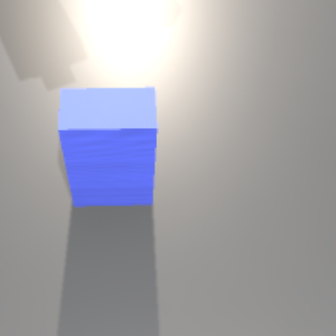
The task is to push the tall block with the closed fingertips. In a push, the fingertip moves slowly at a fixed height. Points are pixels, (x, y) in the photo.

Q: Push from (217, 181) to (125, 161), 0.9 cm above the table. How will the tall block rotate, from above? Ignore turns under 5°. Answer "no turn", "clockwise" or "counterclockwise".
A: counterclockwise

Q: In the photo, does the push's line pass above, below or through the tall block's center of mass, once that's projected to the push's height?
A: Above it

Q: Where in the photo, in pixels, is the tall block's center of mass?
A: (110, 152)

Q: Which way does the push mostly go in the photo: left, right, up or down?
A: left
